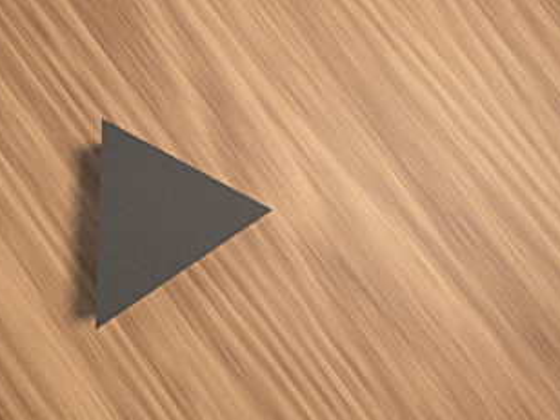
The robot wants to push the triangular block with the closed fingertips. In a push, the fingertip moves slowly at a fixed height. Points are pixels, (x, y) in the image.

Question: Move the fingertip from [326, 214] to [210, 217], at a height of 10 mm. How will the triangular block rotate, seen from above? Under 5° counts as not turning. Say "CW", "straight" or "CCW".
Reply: straight
